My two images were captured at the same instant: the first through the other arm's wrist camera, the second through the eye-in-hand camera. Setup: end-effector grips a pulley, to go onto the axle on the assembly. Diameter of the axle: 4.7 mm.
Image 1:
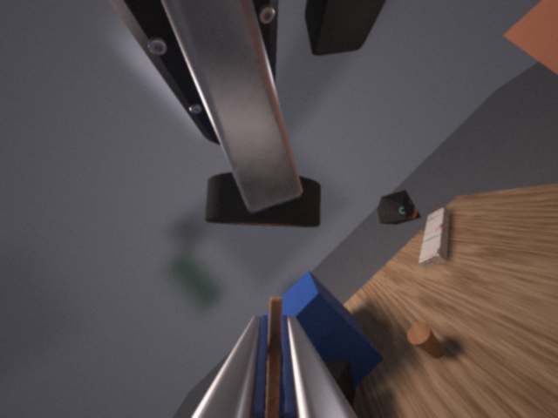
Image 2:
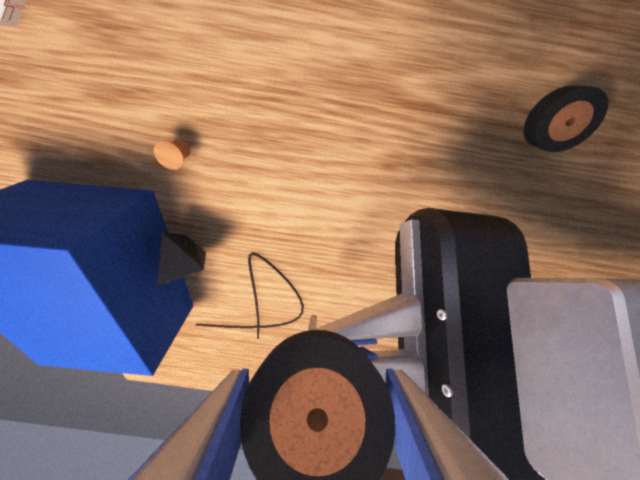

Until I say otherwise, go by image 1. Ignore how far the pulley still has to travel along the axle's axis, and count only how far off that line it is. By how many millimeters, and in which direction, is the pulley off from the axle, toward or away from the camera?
3.2 mm toward the camera
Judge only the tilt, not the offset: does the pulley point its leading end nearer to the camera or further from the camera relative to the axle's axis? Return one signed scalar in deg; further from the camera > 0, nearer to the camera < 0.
0
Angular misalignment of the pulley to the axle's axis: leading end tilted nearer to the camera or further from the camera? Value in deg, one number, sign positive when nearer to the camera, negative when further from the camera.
0
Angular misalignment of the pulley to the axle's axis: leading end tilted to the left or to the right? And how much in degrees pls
0 degrees
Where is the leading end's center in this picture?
(263, 224)
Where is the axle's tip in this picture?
(276, 297)
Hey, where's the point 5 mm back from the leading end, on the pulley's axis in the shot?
(263, 211)
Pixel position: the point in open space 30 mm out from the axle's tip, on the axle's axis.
(279, 216)
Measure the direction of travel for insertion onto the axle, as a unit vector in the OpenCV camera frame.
[-0.04, 0.99, -0.11]
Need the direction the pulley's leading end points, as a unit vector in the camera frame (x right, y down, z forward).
[-0.04, 0.99, -0.11]
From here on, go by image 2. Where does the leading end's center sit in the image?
(317, 396)
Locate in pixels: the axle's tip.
(309, 354)
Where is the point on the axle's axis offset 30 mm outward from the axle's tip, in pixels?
(307, 380)
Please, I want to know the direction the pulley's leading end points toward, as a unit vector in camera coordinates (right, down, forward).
[0.01, 0.20, 0.98]
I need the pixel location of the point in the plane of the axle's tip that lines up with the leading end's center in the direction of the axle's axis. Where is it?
(317, 369)
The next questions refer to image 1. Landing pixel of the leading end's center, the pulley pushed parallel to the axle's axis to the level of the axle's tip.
(259, 300)
